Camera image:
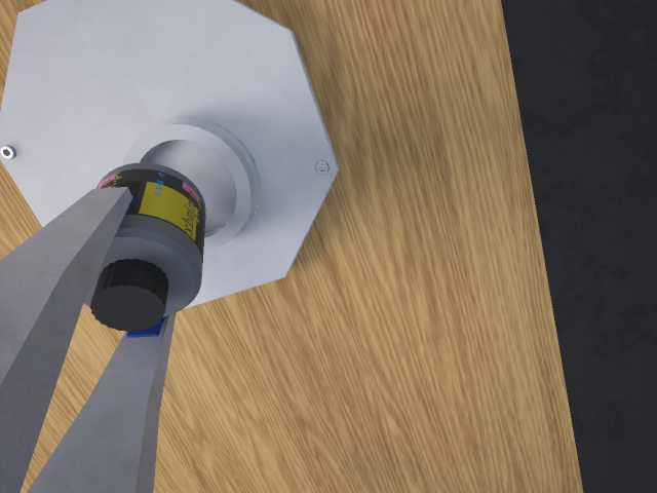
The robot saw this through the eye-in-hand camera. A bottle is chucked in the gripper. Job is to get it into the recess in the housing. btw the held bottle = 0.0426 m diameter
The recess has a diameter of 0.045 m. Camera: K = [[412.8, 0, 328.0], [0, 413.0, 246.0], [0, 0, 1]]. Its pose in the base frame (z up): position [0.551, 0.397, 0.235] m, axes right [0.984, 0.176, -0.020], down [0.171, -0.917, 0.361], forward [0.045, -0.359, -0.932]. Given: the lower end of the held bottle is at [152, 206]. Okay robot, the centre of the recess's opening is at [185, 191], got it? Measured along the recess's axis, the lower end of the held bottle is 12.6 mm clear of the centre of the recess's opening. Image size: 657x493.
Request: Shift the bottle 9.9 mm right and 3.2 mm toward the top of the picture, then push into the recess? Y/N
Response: No. Tilt the bottle's tail end 12° left and 19° toward the top of the picture, pivoting on its leading end. Then make that move, and guide it straight in.
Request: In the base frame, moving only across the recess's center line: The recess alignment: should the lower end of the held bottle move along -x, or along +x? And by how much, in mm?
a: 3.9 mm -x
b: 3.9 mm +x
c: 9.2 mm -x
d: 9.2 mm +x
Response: d
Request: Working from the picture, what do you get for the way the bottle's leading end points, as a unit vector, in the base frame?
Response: [-0.26, 0.28, -0.92]
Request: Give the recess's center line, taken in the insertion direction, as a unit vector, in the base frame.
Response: [0.00, 0.00, -1.00]
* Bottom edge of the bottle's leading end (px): [161, 242]
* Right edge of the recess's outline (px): [236, 192]
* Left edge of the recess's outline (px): [135, 191]
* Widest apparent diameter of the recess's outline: 107 px
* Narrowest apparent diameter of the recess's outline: 94 px
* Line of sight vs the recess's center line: 24°
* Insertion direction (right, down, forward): [0.02, -0.36, 0.93]
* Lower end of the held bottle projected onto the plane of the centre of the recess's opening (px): [164, 198]
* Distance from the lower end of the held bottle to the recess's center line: 10.4 mm
